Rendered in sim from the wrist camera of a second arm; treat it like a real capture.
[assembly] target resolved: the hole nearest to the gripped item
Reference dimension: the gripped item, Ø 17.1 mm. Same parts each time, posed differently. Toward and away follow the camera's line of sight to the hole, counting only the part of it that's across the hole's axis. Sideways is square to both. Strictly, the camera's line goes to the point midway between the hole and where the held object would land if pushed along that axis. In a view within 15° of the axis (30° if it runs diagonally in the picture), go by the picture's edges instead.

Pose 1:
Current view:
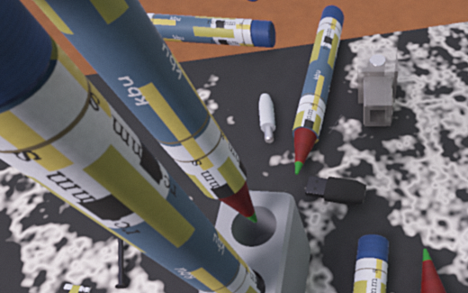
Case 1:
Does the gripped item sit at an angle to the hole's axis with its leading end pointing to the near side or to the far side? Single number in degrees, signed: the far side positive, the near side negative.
-7
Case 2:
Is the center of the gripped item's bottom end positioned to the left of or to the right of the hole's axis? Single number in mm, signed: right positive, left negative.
1.7
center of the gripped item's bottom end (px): (255, 221)
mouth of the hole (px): (253, 225)

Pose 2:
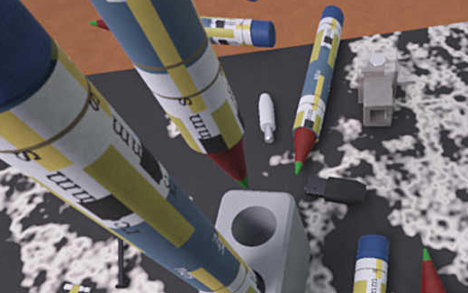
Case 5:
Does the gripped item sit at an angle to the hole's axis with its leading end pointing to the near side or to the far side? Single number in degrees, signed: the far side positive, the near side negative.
0
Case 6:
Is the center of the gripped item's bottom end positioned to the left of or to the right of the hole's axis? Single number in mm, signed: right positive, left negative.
5.1
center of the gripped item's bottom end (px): (246, 186)
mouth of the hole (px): (253, 225)

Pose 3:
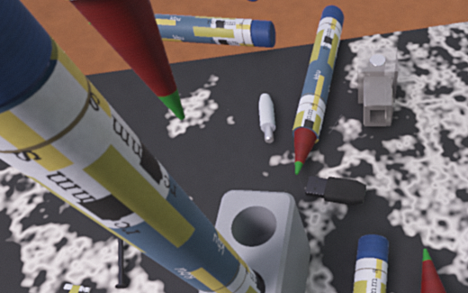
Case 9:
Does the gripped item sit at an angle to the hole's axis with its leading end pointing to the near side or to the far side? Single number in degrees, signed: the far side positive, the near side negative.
-14
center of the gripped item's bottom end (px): (182, 118)
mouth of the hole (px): (253, 225)

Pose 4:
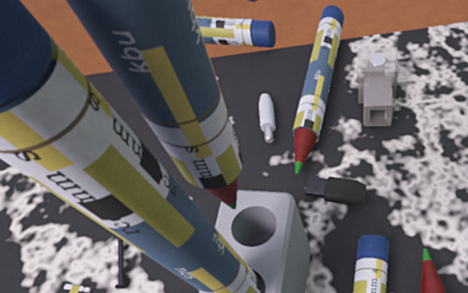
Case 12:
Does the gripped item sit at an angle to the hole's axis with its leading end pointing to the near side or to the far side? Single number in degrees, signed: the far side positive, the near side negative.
8
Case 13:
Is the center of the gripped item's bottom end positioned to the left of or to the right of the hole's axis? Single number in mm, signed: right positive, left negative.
-2.6
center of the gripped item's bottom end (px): (233, 207)
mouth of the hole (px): (253, 225)

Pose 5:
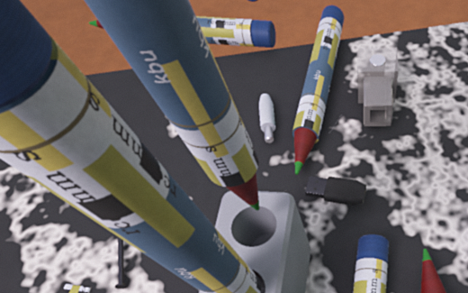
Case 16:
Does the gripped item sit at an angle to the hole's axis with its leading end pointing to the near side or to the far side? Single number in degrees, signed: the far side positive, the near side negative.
0
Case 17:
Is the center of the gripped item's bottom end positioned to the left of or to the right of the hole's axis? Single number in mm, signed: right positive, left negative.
4.8
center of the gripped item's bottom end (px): (257, 208)
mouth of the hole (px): (253, 225)

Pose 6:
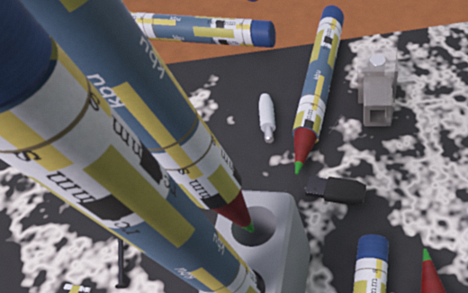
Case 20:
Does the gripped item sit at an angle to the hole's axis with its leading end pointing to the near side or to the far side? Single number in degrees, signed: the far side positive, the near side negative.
-6
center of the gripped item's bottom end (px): (252, 230)
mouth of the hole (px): (253, 225)

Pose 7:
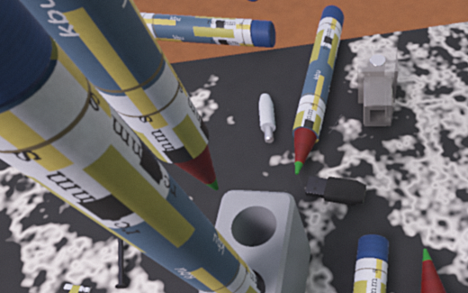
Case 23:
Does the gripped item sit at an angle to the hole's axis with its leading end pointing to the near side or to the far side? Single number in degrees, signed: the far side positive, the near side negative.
3
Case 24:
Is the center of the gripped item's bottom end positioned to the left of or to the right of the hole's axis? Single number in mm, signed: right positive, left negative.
-4.2
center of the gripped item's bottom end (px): (216, 188)
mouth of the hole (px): (253, 225)

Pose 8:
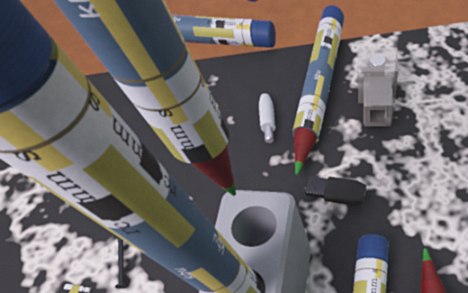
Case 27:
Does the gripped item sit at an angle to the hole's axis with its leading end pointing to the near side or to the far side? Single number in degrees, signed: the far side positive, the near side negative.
0
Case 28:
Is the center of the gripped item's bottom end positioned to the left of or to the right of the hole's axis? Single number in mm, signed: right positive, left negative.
0.0
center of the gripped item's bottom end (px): (233, 193)
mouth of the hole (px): (253, 225)
